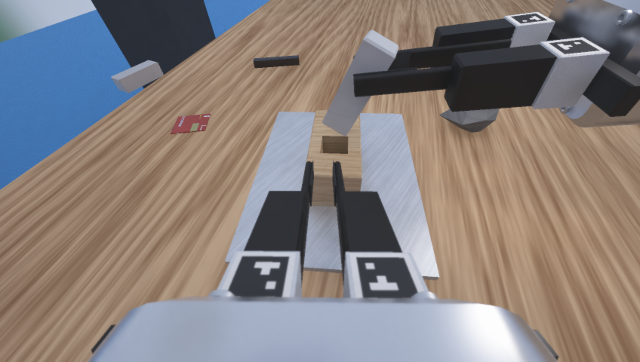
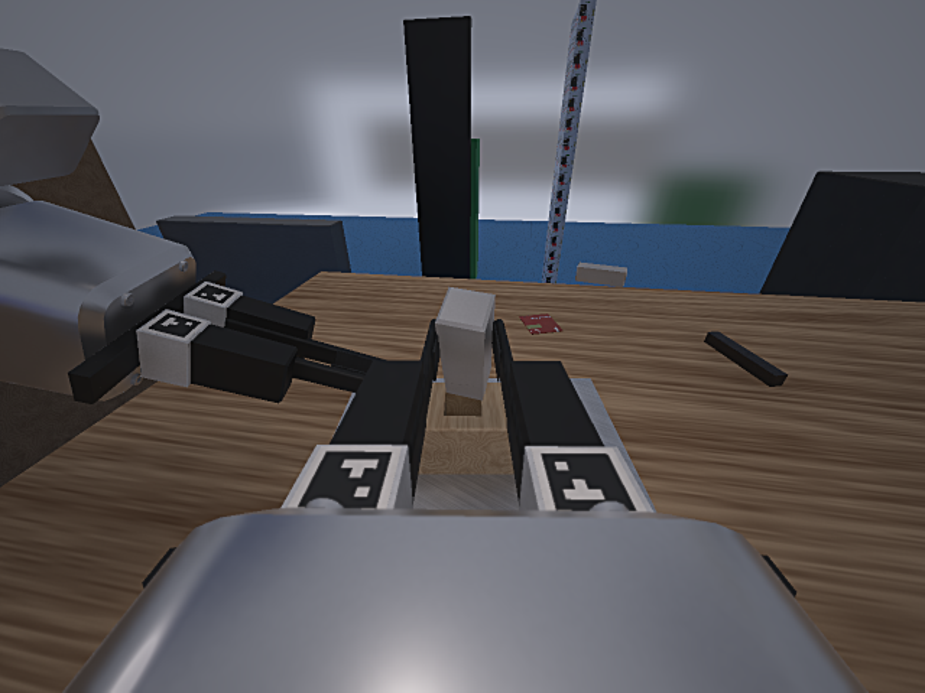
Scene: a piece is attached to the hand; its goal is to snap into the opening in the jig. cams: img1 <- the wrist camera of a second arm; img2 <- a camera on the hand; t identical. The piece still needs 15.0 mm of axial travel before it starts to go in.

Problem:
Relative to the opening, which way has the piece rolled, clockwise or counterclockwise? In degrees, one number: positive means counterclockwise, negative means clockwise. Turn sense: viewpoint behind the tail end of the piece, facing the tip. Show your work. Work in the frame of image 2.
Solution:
Across its tip, its midline runs from (453, 378) to (484, 384)
Matched to the opening, that would run from (453, 381) to (484, 381)
So it's rolled about 15° clockwise
Answer: -15
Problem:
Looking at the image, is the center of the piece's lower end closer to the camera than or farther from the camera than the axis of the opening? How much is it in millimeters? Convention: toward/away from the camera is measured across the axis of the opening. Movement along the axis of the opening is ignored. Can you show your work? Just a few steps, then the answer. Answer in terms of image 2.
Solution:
Image 2: tip at (469, 381), opening at (463, 403)
Image 1: tip at (336, 124), opening at (334, 144)
Let g be the gap along the axis, d the offset away from image 2's camera, and s the offset to the right in image 2
s ≈ 3.0 mm
In image 2 it looks 10.4 mm out along the axis: 0.75 g + 0.66 d - 0.01 s = 10.4
In image 1 it looks 1.4 mm across the axis (right is positive): -1.0 d + 0.04 s = 1.4
Solving: g = 15.0 mm, d = -1.3 mm
Answer: closer, 1.3 mm
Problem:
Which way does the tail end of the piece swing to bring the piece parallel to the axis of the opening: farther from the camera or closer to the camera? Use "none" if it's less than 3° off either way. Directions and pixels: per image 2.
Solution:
farther
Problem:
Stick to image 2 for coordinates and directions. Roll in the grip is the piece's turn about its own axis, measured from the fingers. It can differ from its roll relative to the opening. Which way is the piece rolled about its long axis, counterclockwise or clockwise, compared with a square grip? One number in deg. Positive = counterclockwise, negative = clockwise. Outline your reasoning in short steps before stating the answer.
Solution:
Across its tip, its midline runs from (453, 378) to (484, 384)
Square in the fingers, that would run from (453, 381) to (484, 381)
So it's rolled about 14° clockwise
Answer: -14
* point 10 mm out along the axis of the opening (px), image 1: (334, 132)
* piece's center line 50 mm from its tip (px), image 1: (377, 51)
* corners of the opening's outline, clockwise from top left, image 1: (322, 135), (348, 136), (347, 153), (320, 153)
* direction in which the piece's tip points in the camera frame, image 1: [-0.37, 0.58, 0.73]
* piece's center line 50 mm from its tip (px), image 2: (466, 316)
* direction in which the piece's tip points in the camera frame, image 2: [0.04, 0.56, 0.82]
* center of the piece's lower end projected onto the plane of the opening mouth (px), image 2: (469, 405)
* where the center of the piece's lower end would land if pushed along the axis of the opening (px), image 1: (336, 141)
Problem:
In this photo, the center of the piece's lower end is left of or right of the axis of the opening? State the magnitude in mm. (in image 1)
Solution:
right, 1.4 mm
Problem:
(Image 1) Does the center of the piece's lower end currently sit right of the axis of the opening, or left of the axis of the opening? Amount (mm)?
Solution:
right, 1.4 mm
